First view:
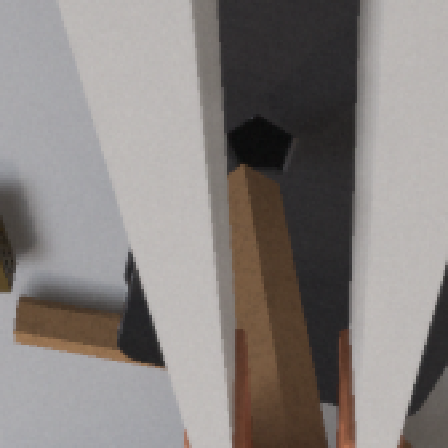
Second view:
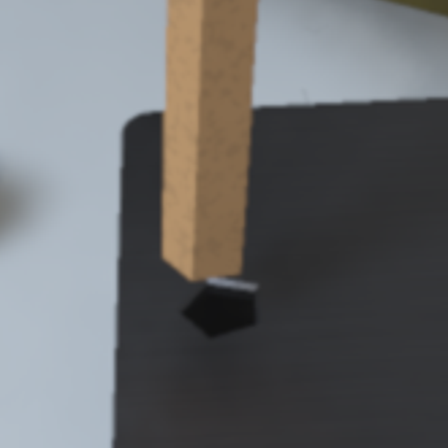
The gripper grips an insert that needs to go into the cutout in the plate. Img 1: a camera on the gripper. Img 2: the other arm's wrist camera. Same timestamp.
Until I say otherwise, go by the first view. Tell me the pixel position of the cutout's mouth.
[260, 147]
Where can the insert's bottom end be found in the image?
[245, 195]
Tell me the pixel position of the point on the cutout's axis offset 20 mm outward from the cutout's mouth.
[255, 239]
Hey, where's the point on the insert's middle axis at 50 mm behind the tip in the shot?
[282, 422]
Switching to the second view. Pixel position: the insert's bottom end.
[205, 258]
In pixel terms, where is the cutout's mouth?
[222, 306]
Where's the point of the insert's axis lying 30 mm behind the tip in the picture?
[214, 41]
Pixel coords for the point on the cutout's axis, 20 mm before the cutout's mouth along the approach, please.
[213, 194]
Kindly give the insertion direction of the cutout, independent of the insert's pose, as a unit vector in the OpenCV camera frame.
[-0.01, 0.66, 0.75]
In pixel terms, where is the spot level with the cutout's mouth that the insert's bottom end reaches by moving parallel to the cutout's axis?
[209, 312]
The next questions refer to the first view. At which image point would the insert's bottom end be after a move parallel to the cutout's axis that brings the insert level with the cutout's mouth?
[248, 150]
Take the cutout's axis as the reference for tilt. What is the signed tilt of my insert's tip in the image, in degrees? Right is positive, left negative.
-8°
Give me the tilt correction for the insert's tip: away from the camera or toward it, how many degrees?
Toward the camera, 8°
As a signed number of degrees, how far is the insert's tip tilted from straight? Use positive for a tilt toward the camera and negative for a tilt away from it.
-8°
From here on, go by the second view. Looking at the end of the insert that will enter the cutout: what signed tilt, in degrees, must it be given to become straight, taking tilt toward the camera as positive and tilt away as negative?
-9°
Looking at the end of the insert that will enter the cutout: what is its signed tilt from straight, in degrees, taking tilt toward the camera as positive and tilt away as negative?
9°
